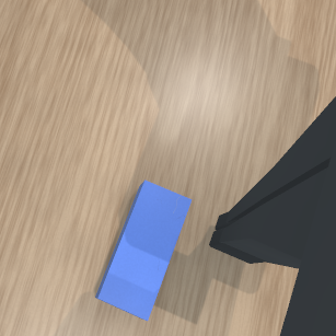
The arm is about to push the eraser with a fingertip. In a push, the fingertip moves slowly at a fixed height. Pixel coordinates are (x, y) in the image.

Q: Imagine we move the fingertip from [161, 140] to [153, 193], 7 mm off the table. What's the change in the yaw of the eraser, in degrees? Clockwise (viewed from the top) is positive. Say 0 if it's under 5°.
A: 0
